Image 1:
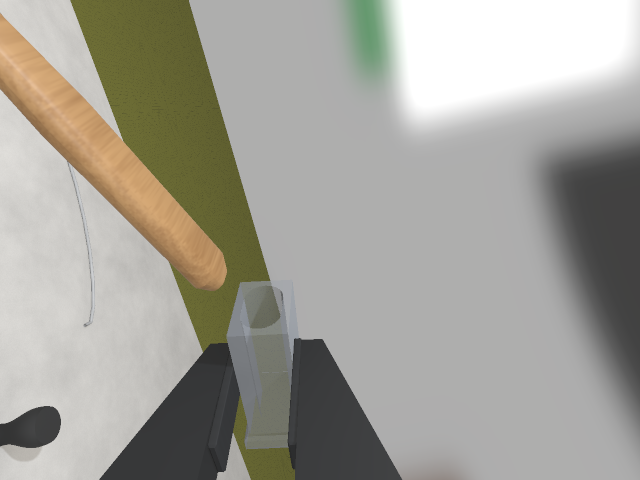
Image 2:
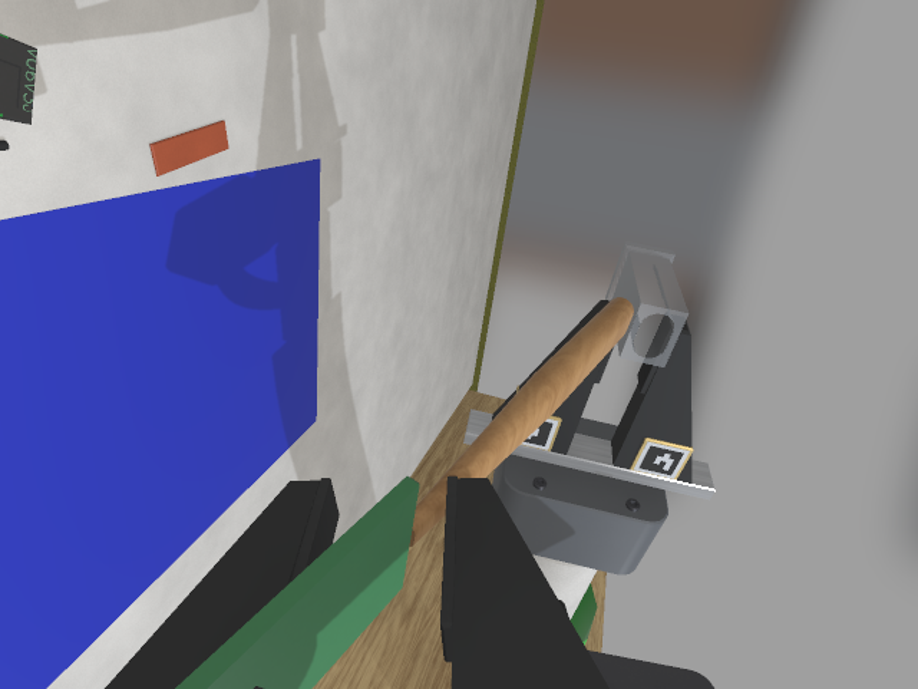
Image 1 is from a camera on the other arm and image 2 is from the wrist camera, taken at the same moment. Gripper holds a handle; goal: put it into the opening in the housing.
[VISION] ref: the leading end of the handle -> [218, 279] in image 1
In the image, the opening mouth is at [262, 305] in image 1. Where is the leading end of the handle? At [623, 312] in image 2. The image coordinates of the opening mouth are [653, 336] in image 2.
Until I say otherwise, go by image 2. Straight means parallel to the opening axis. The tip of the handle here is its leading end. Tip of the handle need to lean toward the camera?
Yes
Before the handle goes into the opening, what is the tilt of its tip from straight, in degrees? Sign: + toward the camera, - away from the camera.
-11°
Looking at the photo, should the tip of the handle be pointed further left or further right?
It should be pointed further left.
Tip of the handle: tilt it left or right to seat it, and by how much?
Left by 25°
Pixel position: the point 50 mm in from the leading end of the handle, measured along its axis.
[536, 401]
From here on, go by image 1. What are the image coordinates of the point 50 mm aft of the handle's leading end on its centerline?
[54, 105]
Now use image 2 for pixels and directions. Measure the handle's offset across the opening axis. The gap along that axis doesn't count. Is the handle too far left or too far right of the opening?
left
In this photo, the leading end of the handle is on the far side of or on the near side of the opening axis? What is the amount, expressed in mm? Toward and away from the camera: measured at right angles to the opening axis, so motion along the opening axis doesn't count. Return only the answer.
Near side, 11.8 mm
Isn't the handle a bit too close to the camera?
Yes
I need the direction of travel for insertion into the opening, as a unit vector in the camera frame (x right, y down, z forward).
[0.15, -0.55, 0.82]
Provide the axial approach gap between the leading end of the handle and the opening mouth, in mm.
2.9 mm
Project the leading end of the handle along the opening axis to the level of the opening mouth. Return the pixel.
[622, 307]
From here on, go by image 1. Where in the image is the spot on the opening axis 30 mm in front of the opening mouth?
[242, 191]
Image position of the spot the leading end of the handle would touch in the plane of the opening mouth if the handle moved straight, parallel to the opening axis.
[221, 288]
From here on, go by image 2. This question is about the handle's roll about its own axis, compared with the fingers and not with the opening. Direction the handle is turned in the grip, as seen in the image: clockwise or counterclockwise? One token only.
clockwise
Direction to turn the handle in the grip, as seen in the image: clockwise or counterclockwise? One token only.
counterclockwise
